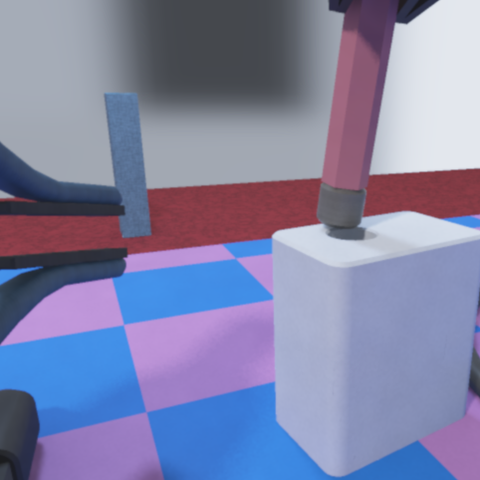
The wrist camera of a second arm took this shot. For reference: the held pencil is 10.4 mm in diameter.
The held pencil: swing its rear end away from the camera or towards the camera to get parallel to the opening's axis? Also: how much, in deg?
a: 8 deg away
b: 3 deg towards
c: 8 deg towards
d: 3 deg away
d

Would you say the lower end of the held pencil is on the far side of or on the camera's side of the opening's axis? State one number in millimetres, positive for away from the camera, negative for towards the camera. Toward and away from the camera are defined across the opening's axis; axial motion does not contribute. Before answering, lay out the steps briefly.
Lower end at [338, 222], opening at [352, 233]
Gap along the axis ≈ 1.2 mm
Pushed straight in, it lands at [338, 228]
Its miss has a component of 4.8 px away from the camera
Scale that way ≈ 1.14 px/mm
Offset = 4.8 / 1.14 = 4.2 mm
So: 4.2

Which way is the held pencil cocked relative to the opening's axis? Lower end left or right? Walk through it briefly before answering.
Lower end at [338, 222]
30 mm back along its center line: [359, 86]
If it were straight, that would be at [341, 84]
The difference has a component of 18.4 px right
At about 4.78 px/mm, that's 18.4 / 4.78 = 3.8 mm
Its rear end leans asin(3.8 / 30) = 7° that way, so its lower end points left
So: left

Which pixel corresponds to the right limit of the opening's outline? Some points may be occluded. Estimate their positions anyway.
[377, 233]

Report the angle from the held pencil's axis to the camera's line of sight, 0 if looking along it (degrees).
73

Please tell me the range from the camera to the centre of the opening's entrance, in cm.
11.5 cm

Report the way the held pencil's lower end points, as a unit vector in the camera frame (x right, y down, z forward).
[-0.14, 0.92, 0.37]
